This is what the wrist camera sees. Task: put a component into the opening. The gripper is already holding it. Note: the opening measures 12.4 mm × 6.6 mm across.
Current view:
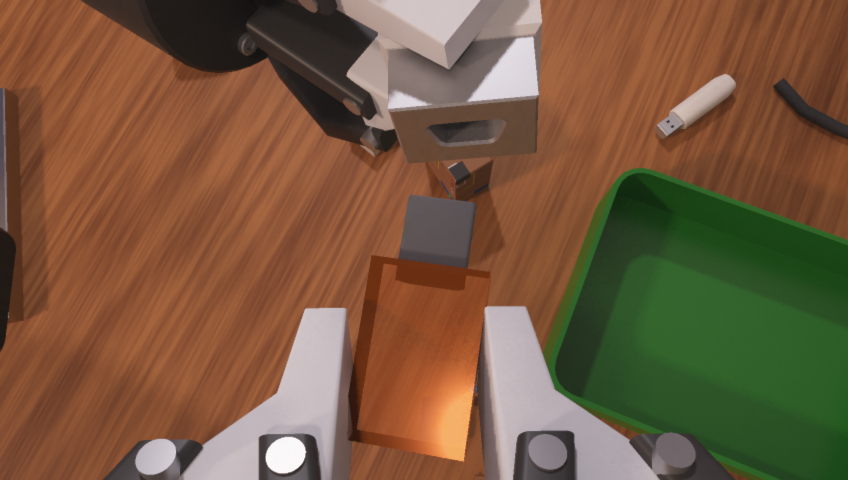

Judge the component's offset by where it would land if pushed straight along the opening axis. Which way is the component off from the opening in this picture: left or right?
left

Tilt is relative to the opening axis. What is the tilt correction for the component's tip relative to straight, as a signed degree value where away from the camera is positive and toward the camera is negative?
+14°

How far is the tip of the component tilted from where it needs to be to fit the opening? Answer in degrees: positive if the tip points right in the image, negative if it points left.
+10°
